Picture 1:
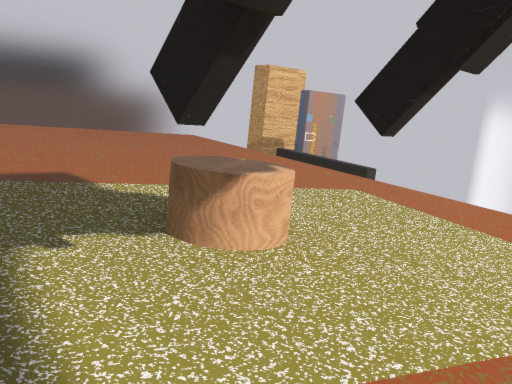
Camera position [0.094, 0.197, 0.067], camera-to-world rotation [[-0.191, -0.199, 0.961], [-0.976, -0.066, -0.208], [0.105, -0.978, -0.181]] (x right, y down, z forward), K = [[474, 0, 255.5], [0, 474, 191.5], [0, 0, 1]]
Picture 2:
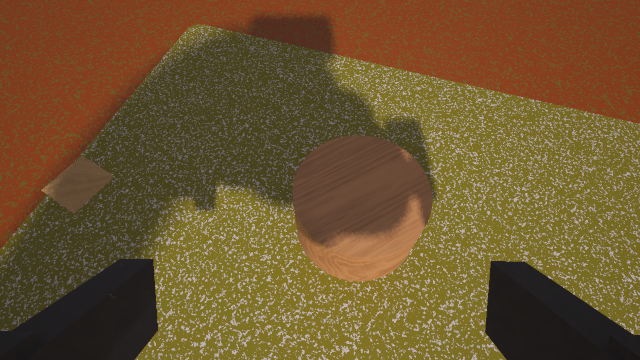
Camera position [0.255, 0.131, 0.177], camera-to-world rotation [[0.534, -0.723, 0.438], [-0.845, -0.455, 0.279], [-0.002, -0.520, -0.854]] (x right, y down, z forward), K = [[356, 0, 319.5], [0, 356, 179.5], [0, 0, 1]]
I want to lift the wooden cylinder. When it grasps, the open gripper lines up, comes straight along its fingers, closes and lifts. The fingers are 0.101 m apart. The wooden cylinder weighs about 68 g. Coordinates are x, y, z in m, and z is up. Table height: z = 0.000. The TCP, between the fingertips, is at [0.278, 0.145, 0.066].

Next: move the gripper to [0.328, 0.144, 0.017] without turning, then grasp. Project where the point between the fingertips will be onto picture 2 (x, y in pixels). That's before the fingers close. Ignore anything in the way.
[377, 231]

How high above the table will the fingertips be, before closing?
0.017 m

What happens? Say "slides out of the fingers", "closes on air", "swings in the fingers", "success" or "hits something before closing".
success

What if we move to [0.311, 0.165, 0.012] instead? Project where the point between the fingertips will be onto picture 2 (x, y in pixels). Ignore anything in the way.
[324, 241]

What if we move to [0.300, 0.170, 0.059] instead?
[298, 211]

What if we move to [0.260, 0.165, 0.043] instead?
[248, 324]
